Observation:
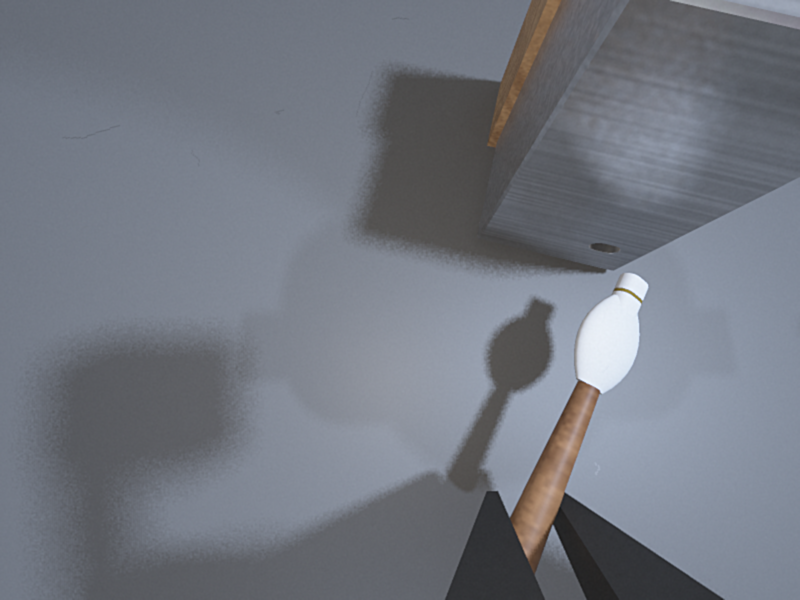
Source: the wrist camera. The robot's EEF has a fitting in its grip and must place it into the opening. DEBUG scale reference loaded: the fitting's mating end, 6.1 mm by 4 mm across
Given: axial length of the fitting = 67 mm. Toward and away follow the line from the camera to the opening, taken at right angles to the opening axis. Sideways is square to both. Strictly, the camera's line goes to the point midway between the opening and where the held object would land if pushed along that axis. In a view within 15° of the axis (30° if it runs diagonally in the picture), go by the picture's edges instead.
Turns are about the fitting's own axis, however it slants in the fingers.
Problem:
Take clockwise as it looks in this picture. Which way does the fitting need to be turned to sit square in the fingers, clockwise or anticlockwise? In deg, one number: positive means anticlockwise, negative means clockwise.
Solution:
22
